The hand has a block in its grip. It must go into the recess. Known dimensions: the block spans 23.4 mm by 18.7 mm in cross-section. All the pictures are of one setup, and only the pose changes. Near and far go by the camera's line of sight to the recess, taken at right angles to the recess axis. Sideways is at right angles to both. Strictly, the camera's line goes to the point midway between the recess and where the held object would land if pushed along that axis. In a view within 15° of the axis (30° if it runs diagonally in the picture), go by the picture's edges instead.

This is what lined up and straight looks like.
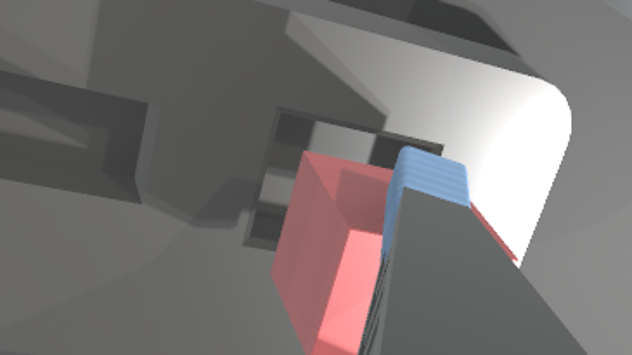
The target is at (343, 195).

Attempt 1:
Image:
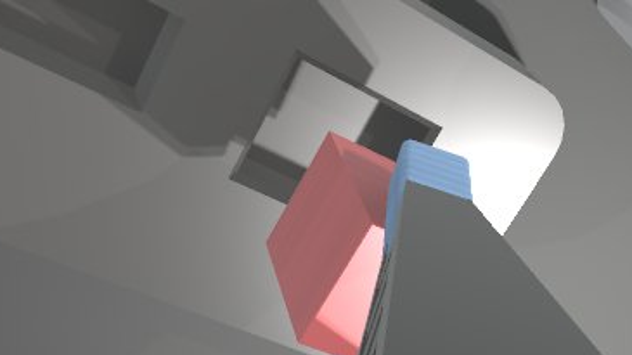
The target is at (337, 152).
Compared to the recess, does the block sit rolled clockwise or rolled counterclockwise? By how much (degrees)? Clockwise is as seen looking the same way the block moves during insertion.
Counterclockwise, 0.8 degrees
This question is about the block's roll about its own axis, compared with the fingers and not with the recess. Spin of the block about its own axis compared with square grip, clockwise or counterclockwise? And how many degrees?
Clockwise, 12.4 degrees
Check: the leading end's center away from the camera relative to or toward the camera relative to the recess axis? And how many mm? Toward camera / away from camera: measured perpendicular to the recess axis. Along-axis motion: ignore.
Away, 1.8 mm

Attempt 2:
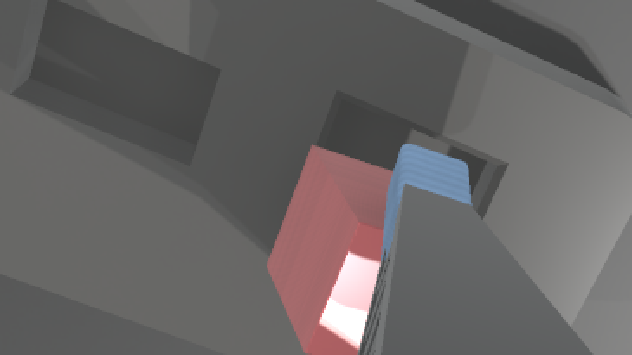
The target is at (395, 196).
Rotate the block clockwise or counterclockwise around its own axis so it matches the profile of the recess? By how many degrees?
Counterclockwise, 0.4 degrees
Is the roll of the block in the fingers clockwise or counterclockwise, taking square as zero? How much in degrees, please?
Clockwise, 5.5 degrees
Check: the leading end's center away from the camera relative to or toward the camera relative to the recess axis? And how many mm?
Away, 3.1 mm

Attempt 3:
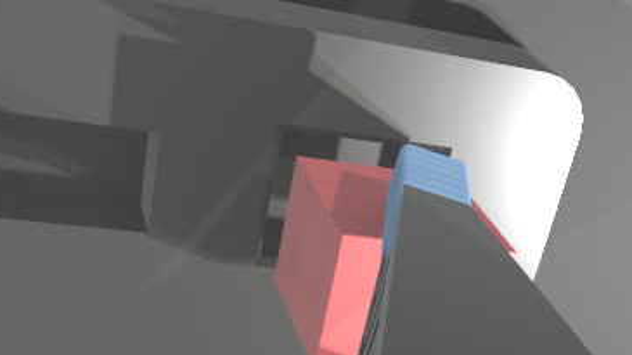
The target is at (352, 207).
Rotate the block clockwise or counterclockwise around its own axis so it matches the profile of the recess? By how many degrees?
0.0 degrees
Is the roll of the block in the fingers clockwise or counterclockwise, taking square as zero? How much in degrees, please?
Counterclockwise, 4.6 degrees
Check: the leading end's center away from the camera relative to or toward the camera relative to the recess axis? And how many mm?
Away, 0.1 mm

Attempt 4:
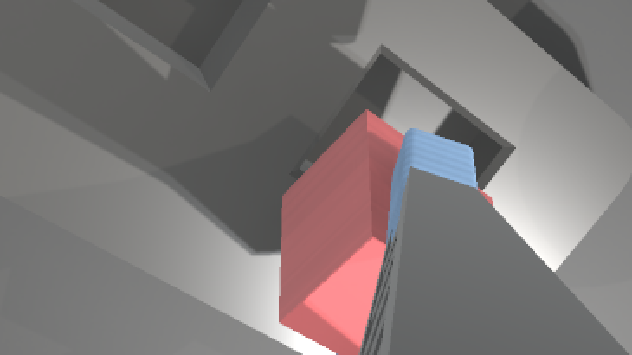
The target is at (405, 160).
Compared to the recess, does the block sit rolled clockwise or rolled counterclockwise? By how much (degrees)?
Counterclockwise, 0.6 degrees
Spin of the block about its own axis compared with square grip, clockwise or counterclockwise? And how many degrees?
Clockwise, 21.5 degrees
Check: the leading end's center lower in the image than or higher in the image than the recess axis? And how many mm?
Lower, 2.3 mm

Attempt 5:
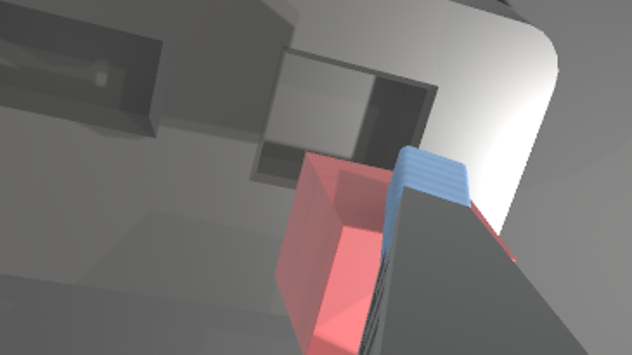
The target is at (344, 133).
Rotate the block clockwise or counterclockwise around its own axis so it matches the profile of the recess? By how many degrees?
Clockwise, 0.6 degrees
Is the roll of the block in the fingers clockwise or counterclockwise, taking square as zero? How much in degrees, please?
Counterclockwise, 0.6 degrees
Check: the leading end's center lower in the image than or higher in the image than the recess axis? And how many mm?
Lower, 3.4 mm

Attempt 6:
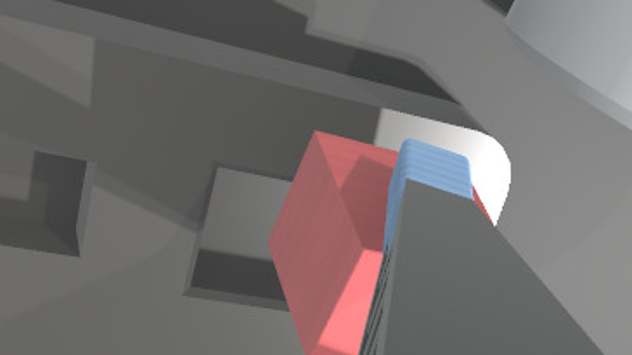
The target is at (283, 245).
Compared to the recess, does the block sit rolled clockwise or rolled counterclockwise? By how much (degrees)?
Clockwise, 3.1 degrees
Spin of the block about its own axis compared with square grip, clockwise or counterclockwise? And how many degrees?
Clockwise, 2.7 degrees
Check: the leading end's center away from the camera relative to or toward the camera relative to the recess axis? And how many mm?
Toward, 5.9 mm

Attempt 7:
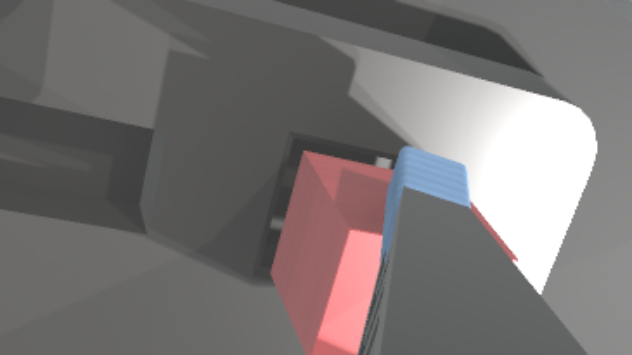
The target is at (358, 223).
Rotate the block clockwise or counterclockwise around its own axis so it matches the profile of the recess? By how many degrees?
0.0 degrees
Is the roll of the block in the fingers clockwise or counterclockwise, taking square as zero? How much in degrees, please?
0.0 degrees
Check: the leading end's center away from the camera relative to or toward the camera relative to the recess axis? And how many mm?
Away, 0.3 mm
